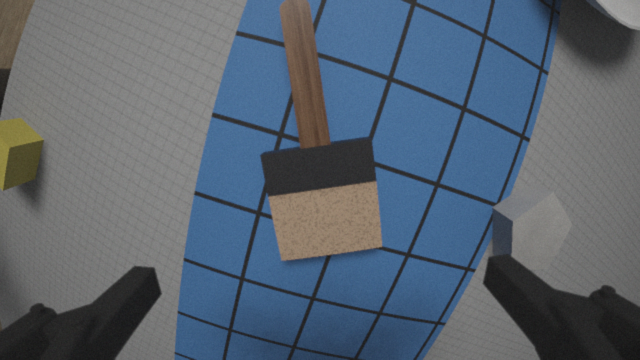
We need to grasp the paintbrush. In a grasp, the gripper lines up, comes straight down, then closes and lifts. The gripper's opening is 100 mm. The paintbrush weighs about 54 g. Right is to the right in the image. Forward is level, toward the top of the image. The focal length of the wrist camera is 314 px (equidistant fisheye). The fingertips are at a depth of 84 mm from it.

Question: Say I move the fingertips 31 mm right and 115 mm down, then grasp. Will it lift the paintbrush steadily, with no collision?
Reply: No

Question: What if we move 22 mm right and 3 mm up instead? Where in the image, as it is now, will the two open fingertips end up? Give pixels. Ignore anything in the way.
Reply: (223, 292) and (542, 267)

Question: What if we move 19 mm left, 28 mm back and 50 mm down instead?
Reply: (179, 274) and (386, 272)
